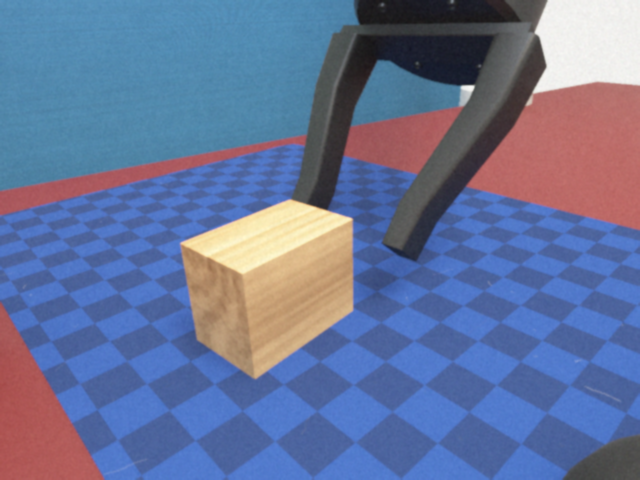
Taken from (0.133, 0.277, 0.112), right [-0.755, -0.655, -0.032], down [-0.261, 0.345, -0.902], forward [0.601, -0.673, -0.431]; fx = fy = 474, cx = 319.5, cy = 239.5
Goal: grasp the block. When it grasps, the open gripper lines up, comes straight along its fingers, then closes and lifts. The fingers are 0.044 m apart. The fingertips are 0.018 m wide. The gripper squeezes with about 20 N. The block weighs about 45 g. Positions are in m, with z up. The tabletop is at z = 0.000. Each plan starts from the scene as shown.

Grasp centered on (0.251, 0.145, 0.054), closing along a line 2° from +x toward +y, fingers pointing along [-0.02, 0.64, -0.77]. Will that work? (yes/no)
no

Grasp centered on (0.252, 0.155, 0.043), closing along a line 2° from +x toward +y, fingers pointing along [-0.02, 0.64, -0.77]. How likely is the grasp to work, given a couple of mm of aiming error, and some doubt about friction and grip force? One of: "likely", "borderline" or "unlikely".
borderline

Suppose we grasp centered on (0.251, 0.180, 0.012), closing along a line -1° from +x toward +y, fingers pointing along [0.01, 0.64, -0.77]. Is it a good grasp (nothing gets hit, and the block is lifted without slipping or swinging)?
Yes

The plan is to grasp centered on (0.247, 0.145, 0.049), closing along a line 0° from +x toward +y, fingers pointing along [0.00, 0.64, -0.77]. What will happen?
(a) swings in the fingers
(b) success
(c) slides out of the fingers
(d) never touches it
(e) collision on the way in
d

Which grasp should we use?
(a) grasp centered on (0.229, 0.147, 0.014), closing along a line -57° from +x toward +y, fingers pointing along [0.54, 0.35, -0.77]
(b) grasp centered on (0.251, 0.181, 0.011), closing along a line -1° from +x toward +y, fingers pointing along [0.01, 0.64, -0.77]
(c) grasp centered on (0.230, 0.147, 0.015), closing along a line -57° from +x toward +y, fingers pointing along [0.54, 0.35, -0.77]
(b)

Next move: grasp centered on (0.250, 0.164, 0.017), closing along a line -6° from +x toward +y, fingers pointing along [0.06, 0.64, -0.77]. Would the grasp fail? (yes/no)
no

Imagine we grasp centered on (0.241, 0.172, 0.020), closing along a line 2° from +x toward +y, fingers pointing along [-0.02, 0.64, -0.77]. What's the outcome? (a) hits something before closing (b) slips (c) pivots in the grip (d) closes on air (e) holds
a

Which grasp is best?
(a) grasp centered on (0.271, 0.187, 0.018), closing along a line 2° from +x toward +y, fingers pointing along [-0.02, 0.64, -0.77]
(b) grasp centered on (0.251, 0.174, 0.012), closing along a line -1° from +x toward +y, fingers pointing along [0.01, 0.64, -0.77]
(b)

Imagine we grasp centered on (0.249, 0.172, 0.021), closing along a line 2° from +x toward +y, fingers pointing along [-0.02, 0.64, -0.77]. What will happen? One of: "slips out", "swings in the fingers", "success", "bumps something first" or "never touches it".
success

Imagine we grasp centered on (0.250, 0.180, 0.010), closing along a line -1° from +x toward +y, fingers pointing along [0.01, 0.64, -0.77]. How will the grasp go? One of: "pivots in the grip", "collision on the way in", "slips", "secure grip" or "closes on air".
secure grip
